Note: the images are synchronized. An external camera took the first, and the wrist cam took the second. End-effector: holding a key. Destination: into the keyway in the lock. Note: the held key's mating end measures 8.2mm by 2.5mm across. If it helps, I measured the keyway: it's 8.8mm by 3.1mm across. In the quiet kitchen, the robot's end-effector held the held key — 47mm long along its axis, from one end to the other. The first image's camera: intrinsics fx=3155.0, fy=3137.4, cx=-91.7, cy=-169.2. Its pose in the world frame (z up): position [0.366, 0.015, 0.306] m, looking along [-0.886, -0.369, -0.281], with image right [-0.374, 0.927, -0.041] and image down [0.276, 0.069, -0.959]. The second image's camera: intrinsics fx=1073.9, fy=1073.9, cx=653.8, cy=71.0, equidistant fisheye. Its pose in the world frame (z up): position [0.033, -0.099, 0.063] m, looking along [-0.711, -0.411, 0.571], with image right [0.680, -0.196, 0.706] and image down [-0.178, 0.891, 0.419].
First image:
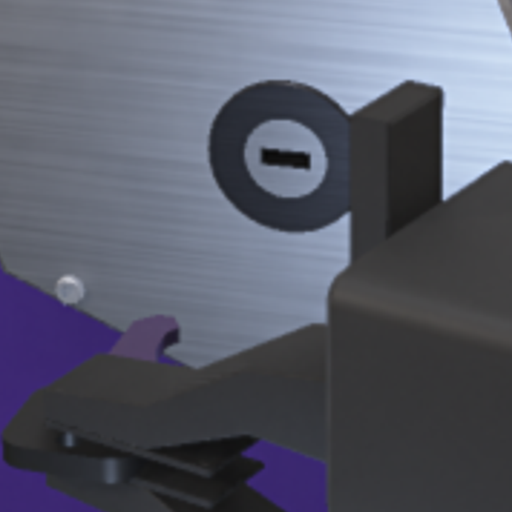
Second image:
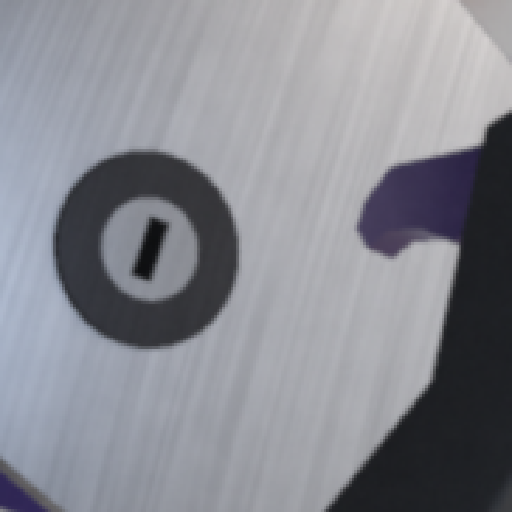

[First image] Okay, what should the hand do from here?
It's lined up and straight, so slide it straight in.
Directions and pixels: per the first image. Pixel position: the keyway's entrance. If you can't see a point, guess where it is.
(285, 158)
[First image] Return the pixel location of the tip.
(166, 323)
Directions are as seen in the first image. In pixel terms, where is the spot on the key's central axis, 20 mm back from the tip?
(123, 380)
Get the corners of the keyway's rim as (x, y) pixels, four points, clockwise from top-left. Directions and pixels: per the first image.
(260, 147), (310, 152), (310, 170), (260, 164)
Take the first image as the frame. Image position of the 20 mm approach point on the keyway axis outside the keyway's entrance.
(252, 203)
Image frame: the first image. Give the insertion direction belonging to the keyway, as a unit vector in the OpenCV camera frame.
[0.37, -0.28, 0.89]
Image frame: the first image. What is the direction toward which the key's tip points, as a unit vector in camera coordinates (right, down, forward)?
[0.38, -0.28, 0.88]
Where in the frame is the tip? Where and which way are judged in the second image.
(372, 220)
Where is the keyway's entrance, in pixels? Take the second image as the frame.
(150, 249)
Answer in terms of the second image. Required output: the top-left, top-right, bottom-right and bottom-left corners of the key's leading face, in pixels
(364, 201), (388, 212), (381, 239), (356, 229)
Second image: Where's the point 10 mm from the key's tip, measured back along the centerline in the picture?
(434, 211)
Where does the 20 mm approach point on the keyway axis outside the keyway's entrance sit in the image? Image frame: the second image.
(195, 243)
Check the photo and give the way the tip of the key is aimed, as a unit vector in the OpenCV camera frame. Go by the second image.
[-0.68, 0.18, 0.71]
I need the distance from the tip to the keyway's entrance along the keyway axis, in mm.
67
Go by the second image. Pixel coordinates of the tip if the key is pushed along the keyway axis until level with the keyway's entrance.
(149, 249)
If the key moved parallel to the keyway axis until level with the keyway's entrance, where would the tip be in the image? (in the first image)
(286, 159)
